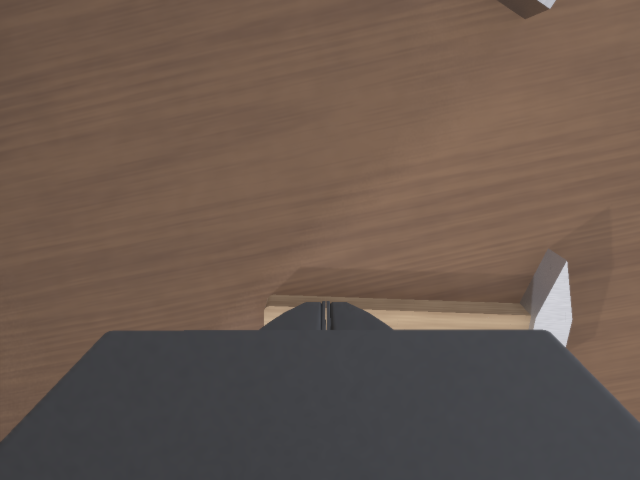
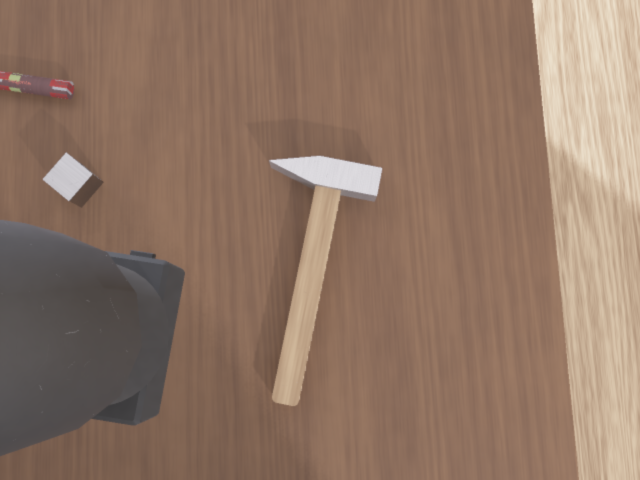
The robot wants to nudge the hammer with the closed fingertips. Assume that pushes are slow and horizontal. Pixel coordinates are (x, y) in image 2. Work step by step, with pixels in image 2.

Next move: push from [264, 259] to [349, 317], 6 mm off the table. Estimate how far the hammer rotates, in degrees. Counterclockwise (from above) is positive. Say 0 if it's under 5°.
Center of mass: [331, 189]
Looking along the push, its line passes 82 mm right of the center of mass.
Pushing on the right turns it counterclockwise.
Answer: 28
